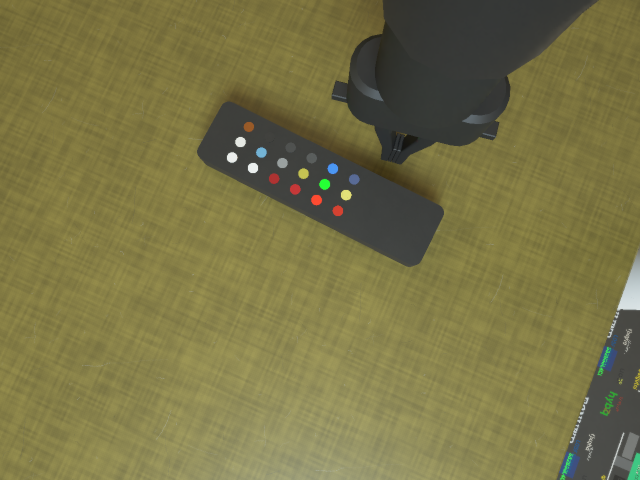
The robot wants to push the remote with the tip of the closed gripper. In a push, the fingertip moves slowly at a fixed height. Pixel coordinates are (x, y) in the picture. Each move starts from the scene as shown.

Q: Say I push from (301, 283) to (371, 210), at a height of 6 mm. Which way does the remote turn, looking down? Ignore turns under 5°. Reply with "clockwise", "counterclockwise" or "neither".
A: counterclockwise

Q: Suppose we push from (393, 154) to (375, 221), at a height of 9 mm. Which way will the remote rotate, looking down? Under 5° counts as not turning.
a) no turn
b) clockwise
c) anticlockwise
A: b

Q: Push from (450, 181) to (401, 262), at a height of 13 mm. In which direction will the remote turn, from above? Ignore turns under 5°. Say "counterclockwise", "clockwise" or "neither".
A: clockwise

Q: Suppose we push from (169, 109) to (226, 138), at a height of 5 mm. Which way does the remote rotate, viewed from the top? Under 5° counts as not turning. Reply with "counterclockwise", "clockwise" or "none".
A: none

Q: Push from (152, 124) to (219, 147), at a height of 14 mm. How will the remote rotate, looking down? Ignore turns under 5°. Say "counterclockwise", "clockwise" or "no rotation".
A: no rotation

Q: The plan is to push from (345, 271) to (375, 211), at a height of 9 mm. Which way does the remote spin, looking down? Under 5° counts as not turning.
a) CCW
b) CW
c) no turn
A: a

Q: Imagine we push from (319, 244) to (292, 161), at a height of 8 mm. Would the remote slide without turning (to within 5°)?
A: No.

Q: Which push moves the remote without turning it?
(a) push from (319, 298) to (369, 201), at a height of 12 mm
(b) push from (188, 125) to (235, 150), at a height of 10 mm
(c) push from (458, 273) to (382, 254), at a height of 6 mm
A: (b)

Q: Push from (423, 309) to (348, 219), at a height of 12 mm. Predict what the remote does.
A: It slides, and turns counterclockwise by about 10° (seen from above).

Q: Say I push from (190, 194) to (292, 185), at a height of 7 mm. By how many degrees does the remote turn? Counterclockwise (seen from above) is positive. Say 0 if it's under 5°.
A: -11
